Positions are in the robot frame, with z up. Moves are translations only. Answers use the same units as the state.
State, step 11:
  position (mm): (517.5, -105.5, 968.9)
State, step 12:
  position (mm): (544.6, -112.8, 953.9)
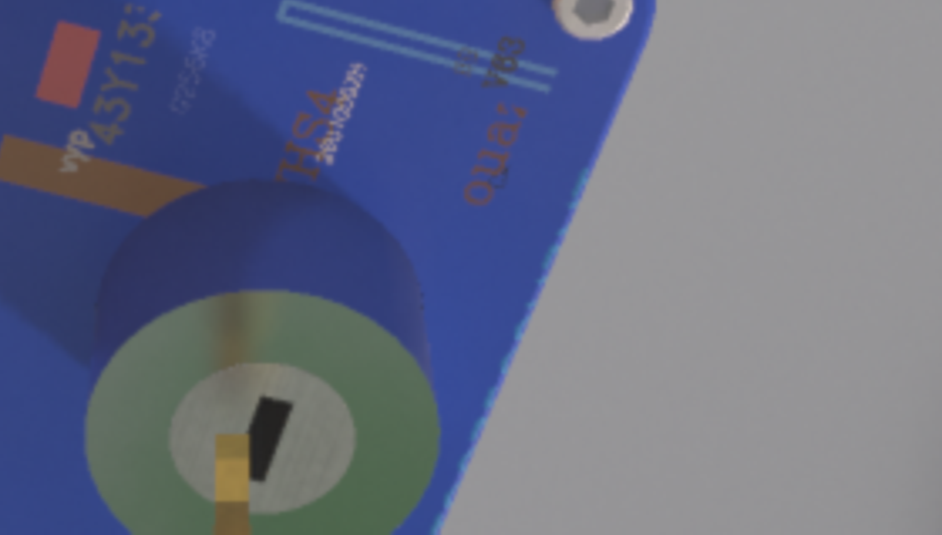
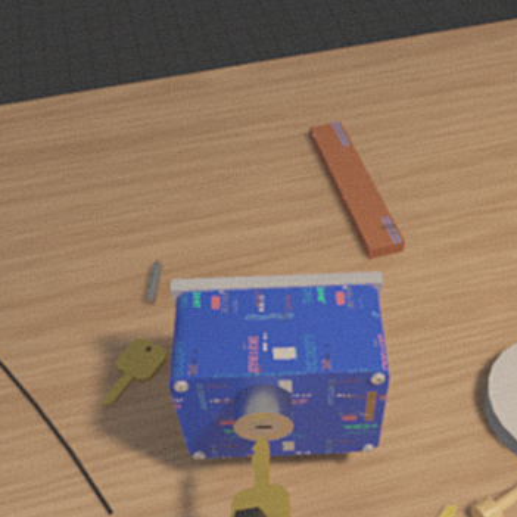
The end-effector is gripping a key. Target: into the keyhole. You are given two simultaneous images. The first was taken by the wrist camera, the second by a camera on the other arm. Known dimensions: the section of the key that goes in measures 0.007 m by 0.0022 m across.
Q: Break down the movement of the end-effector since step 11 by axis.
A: (27.1, -7.3, -15.0)

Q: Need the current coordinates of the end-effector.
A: (544.6, -112.8, 953.9)
